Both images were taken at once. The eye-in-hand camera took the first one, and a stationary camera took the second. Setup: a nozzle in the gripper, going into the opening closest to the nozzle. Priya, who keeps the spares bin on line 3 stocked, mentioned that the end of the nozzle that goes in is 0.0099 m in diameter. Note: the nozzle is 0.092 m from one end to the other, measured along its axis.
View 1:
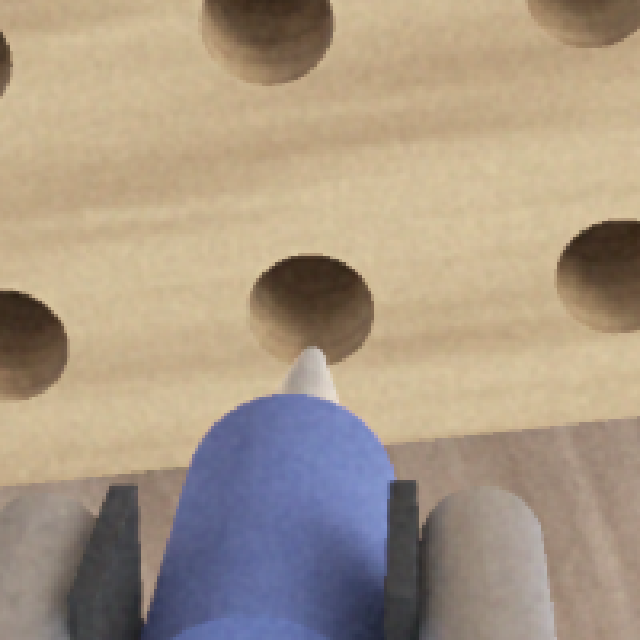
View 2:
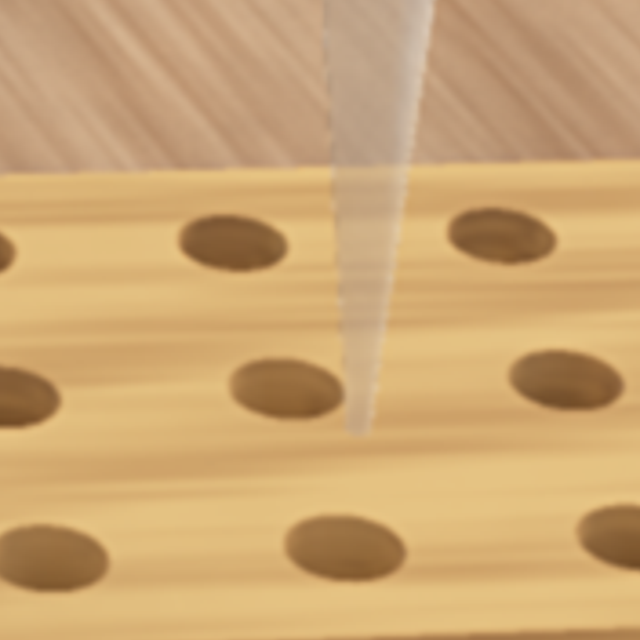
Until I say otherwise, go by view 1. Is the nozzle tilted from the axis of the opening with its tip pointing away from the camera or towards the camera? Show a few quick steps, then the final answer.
If it were straight, the nozzle would be seen about 28° from end-on
It's seen about 13° from end-on
Its tail end leans 28 - 13 = 15° towards the camera, so its tip points away from the camera
Final answer: away

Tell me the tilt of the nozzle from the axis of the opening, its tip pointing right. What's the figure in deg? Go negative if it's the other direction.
2

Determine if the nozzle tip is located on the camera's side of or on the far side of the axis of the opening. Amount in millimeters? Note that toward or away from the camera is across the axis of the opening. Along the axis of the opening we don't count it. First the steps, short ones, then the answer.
View 1: tip at [312, 358], opening at [310, 311]
View 2: tip at [357, 432], opening at [344, 547]
Let g be the gap along the axis, d the offset away from view 1's camera, and s the offset to the right in view 1
s ≈ 0.2 mm
In view 1 it looks 3.8 mm out along the axis: 0.46 g + 0.89 d = 3.8
In view 2 it looks 9.9 mm out along the axis: 0.84 g - 0.54 d + 0.06 s = 9.9
Solving: g = 10.9 mm, d = -1.4 mm
Final answer: camera's side, 1.4 mm

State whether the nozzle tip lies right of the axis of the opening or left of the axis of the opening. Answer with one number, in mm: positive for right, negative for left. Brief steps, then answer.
Tip at [312, 358], opening at [310, 311]
Gap along the axis ≈ 10.9 mm
Pushed straight in, it lands at [313, 296]
Its miss has a component of 2.5 px right
Scale that way ≈ 12.0 px/mm
Offset = 2.5 / 12.0 = 0.2 mm
Final answer: 0.2
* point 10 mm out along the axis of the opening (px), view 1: [309, 368]
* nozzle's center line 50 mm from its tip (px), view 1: [285, 530]
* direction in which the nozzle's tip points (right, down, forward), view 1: [0.00, -0.28, 0.96]
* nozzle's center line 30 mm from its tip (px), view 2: [373, 88]
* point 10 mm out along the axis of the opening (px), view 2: [355, 449]
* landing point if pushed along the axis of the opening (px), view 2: [346, 539]

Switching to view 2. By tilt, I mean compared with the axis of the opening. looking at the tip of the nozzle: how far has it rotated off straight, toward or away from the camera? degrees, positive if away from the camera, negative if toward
-15°

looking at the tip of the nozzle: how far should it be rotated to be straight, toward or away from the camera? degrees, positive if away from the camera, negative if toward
+15°
